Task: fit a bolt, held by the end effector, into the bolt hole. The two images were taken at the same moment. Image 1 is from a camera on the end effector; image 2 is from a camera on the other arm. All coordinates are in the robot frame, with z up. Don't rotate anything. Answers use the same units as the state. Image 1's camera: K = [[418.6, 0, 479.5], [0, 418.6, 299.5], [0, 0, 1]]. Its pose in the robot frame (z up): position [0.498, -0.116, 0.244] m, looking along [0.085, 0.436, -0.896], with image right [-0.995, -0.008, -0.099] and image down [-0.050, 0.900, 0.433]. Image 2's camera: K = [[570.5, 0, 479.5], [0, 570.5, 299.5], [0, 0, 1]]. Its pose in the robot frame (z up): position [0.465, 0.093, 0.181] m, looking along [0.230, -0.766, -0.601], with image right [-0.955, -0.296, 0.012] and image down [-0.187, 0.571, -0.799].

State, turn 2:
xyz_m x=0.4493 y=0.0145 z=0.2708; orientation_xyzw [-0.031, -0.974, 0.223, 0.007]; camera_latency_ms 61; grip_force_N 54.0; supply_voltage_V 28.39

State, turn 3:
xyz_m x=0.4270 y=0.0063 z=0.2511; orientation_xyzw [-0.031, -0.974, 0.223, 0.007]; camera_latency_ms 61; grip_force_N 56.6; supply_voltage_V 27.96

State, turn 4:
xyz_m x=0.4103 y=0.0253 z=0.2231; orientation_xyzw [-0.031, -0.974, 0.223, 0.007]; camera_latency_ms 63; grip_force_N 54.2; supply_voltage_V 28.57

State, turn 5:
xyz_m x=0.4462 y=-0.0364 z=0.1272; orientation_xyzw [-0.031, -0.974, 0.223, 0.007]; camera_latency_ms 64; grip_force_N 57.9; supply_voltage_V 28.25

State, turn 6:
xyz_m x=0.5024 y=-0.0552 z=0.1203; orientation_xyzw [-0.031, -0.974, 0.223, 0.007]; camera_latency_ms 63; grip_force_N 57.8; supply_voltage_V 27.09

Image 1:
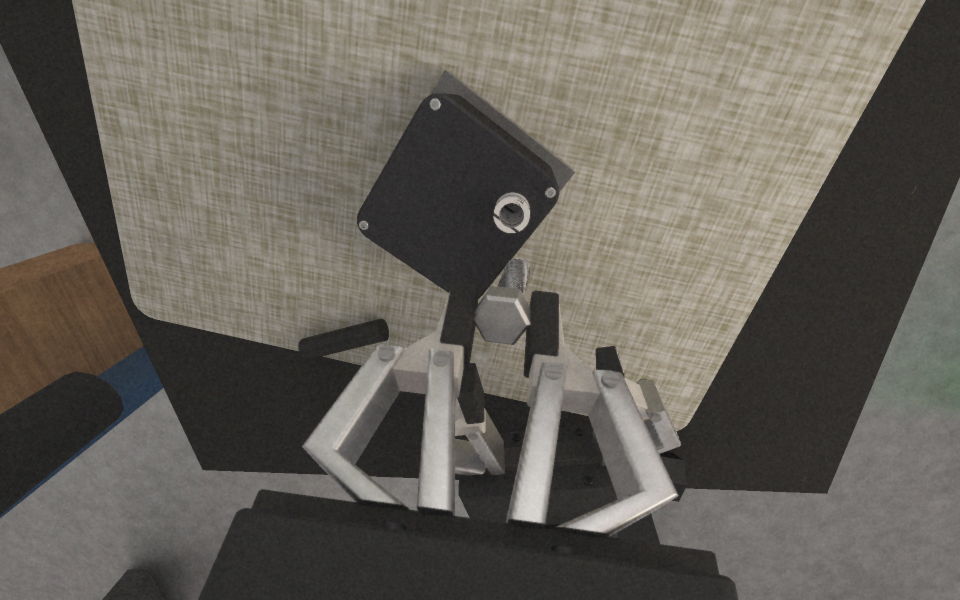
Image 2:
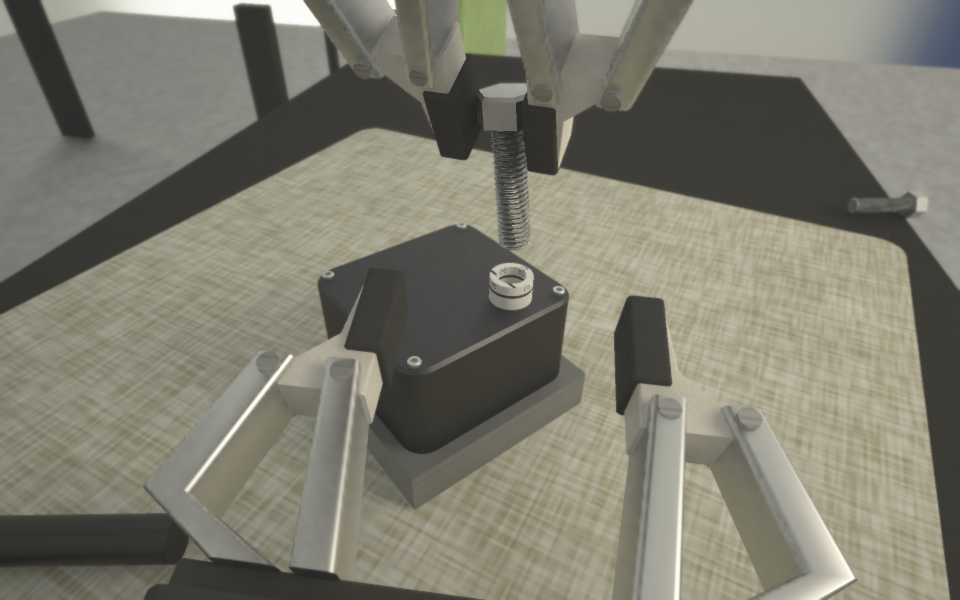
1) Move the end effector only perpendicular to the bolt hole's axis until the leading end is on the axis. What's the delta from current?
x=0.0039 y=-0.0154 z=0.0000

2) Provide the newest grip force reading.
57.8 N
